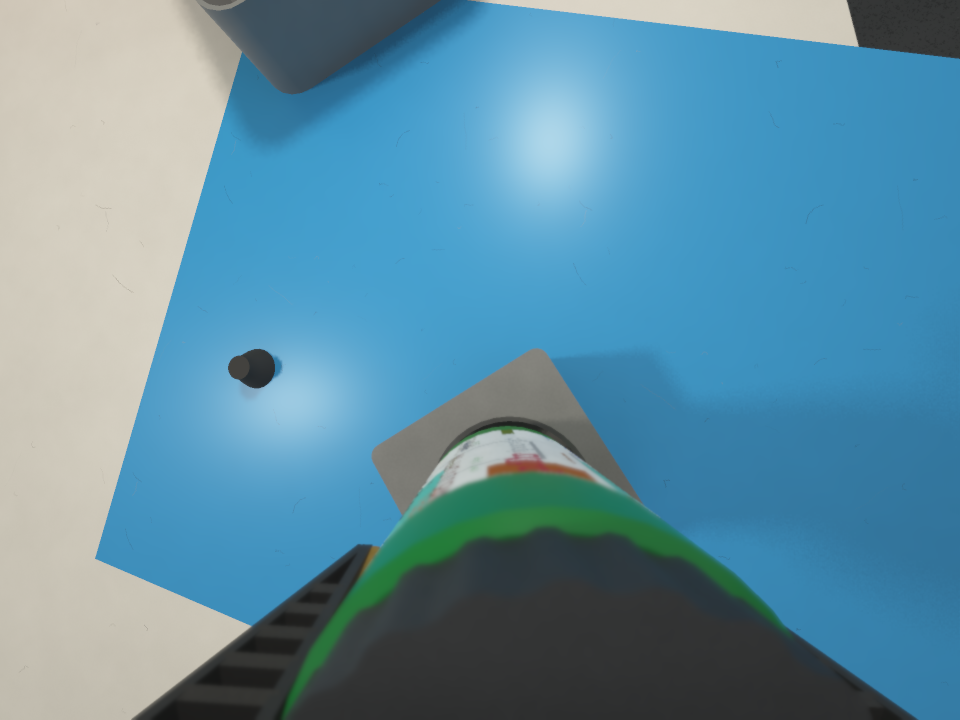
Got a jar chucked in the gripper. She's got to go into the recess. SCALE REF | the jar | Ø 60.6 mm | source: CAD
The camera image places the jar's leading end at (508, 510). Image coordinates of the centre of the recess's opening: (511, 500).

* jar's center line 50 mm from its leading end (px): (518, 570)
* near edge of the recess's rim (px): (533, 425)
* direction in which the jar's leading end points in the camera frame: [0.02, 0.08, 1.00]
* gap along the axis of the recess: 13 mm
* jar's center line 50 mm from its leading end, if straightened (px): (489, 572)
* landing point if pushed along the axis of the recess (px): (511, 500)

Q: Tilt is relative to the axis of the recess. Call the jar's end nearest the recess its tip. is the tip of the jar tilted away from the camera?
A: yes

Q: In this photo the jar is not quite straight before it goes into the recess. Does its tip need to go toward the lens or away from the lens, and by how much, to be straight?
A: Toward the lens, 3°

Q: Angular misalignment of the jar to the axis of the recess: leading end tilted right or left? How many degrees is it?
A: left, 7°

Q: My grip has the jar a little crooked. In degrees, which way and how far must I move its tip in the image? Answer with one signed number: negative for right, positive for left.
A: -7°
